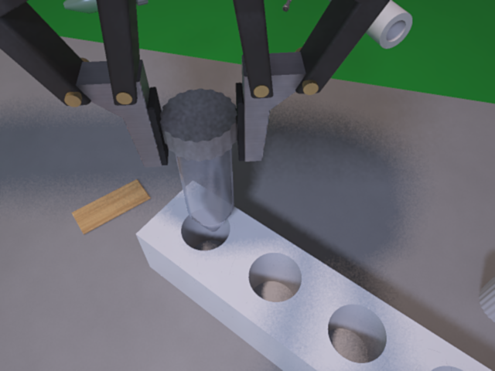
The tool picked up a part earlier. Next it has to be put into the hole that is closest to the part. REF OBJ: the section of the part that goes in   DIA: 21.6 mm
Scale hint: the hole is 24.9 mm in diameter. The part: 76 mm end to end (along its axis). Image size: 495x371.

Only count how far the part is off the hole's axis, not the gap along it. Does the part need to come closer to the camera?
No.

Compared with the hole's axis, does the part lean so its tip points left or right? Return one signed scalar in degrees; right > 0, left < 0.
0
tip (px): (213, 227)
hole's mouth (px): (205, 228)
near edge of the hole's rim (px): (208, 250)
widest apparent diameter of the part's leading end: 11 px
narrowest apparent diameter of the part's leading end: 9 px
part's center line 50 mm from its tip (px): (204, 161)
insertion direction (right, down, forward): [0.01, 0.60, 0.80]
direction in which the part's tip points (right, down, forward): [0.00, 0.60, 0.80]
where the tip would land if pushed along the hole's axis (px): (214, 231)
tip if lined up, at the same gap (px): (204, 224)
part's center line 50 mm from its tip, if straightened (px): (204, 161)
